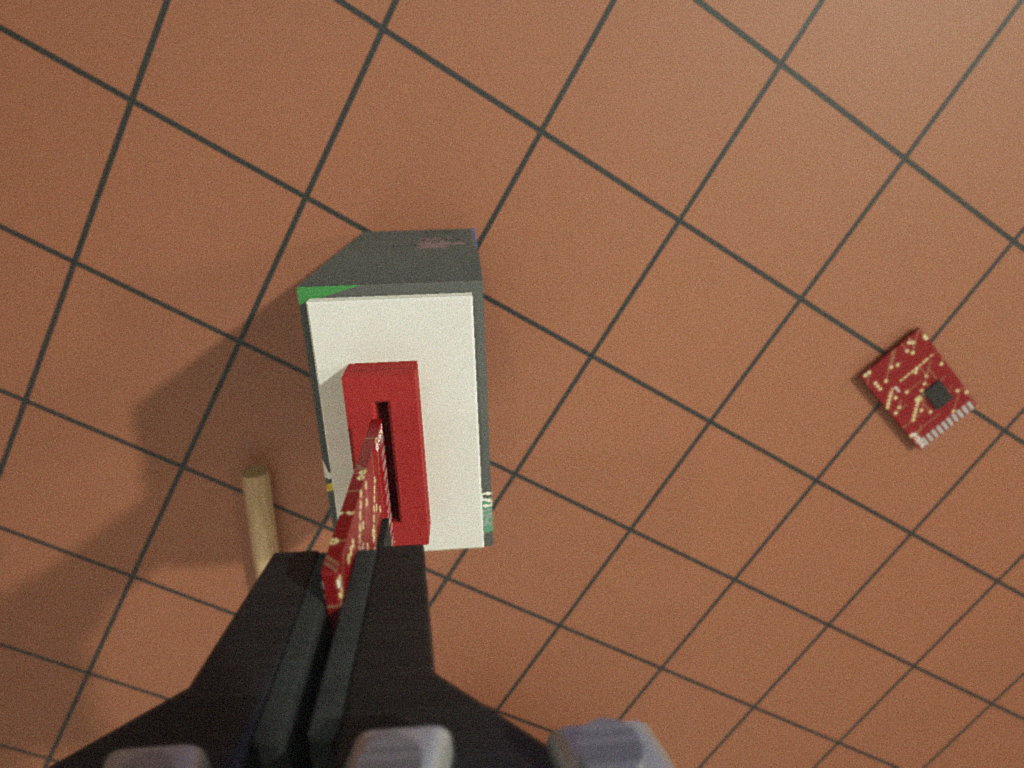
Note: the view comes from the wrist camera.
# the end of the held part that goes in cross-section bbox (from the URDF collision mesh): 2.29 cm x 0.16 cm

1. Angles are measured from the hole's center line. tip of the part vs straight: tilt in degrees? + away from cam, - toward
+2°

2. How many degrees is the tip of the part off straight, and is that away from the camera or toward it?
2°, away from the camera
